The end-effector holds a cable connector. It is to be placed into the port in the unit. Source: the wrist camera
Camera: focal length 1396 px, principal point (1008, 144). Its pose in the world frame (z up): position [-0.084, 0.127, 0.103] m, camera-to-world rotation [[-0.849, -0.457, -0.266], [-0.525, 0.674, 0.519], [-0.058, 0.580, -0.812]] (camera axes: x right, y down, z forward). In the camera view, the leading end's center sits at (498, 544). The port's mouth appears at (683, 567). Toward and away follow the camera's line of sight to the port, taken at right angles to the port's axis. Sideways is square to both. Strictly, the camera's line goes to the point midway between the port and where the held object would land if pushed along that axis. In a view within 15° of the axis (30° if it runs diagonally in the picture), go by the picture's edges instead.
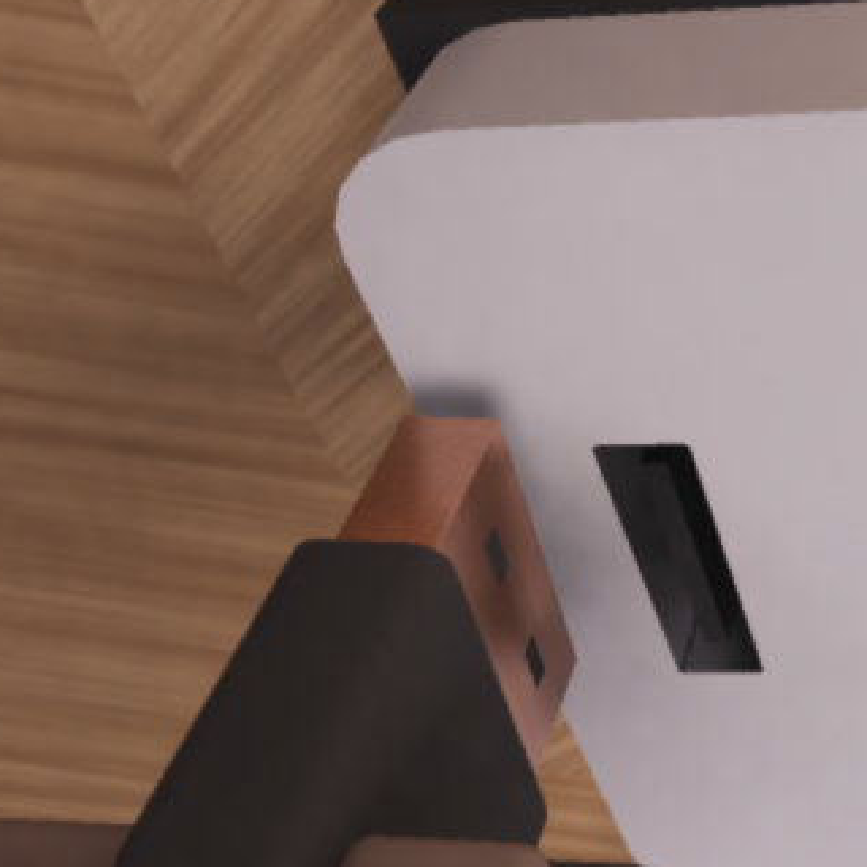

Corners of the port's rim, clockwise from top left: (590, 445), (689, 442), (765, 673), (679, 673)
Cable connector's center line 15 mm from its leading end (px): (407, 750)
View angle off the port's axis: 54.4°
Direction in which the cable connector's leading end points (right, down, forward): [0.06, -0.58, 0.81]
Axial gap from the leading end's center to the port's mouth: 3.8 mm
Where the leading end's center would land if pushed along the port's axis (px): (517, 500)
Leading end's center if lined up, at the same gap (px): (670, 611)

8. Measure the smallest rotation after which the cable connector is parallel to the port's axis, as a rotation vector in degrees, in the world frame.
[0, 0, 0]

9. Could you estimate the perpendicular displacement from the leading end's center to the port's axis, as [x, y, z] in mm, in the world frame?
[-12.7, -0.3, 0.0]

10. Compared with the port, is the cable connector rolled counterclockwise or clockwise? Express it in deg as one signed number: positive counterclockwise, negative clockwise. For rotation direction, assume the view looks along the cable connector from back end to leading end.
-4.5

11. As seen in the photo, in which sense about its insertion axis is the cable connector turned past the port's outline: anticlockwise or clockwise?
clockwise

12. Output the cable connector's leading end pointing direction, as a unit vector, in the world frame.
[0.00, 0.00, -1.00]

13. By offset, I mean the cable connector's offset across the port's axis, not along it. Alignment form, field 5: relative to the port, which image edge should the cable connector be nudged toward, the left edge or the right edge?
Right edge

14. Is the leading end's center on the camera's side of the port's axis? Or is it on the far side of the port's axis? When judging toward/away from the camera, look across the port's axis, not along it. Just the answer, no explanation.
Camera's side

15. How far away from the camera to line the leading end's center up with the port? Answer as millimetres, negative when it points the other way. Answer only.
1.9
